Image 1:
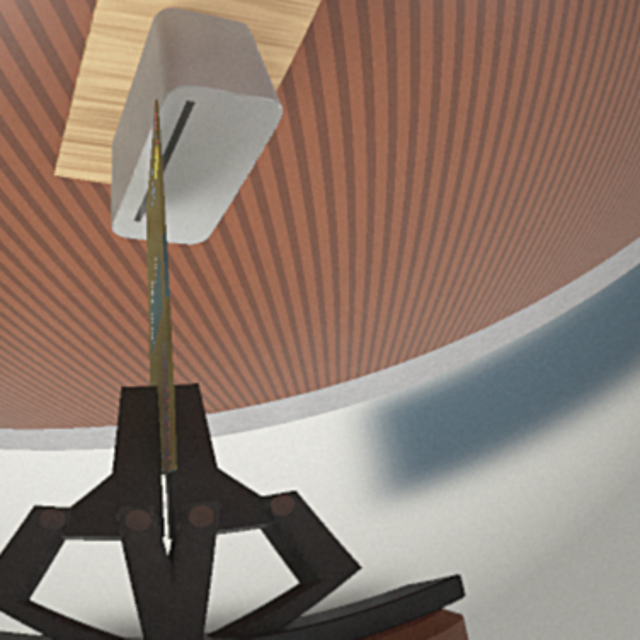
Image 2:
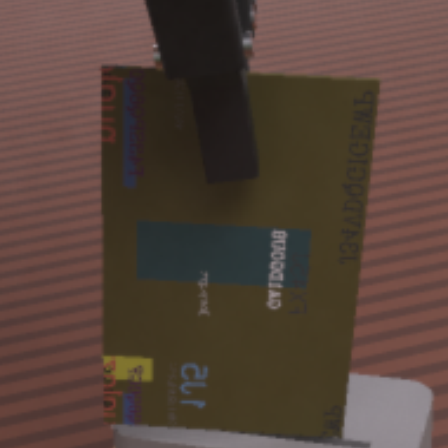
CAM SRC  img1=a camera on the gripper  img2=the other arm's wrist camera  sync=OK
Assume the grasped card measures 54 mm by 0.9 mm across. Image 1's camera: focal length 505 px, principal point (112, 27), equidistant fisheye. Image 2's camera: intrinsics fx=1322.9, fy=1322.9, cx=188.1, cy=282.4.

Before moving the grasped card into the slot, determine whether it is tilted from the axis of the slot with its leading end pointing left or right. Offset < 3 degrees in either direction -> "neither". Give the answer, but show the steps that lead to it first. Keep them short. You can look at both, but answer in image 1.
Leading end at (151, 163)
50 mm back along its center line: (157, 327)
If it were straight, that would be at (162, 320)
The difference has a component of 6.2 px left
At about 4.37 px/mm, that's 6.2 / 4.37 = 1.4 mm
Its tail end leans asin(1.4 / 50) = 2° that way, so its leading end points right
Final answer: neither

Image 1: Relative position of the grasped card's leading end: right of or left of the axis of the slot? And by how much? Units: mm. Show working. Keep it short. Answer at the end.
Leading end at (151, 163), slot at (161, 169)
Gap along the axis ≈ 2.8 mm
Pushed straight in, it lands at (150, 156)
Its miss has a component of 9.1 px left
Scale that way ≈ 3.35 px/mm
Offset = 9.1 / 3.35 = 2.7 mm
Final answer: Left, 2.7 mm

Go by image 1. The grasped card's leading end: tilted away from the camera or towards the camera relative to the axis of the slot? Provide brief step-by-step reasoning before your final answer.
Leading end at (151, 163)
50 mm back along its center line: (157, 327)
If it were straight, that would be at (162, 320)
The difference has a component of 8.1 px away from the camera
At about 1.69 px/mm, that's 8.1 / 1.69 = 4.8 mm
Its tail end leans asin(4.8 / 50) = 6° that way, so its leading end points towards the camera
Final answer: Towards

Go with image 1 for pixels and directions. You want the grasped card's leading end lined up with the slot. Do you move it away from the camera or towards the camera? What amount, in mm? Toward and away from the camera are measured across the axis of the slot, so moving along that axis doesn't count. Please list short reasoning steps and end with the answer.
Image 1: leading end at (151, 163), slot at (161, 169)
Image 2: leading end at (222, 430), slot at (249, 431)
Let g be the gap along the axis, d the offset away from image 1's camera, and s the offset to the right in image 1
s ≈ -2.7 mm
In image 1 it looks -2.0 mm out along the axis: 0.75 g + 0.66 d + 0.01 s = -2.0
In image 2 it looks -6.0 mm across the axis (right is positive): 1.0 d - 0.05 s = -6.0
Solving: g = 2.8 mm, d = -6.1 mm
Final answer: Away, 6.1 mm

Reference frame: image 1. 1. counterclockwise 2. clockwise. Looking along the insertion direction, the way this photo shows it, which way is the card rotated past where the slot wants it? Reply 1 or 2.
1

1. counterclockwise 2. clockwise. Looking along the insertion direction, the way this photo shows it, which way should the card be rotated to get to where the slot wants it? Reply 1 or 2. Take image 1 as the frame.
2
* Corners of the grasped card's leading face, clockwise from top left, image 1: (154, 102), (158, 102), (148, 209), (145, 209)
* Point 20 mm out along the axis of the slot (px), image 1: (166, 222)
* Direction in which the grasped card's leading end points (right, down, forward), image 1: [0.02, -0.61, 0.79]
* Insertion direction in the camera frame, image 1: [0.00, -0.53, 0.85]
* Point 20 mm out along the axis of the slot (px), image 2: (244, 357)
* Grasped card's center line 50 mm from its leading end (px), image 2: (232, 235)
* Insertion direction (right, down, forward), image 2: [0.07, 0.87, 0.49]
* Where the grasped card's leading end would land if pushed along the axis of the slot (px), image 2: (223, 440)

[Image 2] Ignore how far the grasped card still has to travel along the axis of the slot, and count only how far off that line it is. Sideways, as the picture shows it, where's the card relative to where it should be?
Too far left

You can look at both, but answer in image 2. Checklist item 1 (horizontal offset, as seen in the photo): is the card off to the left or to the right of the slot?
Left
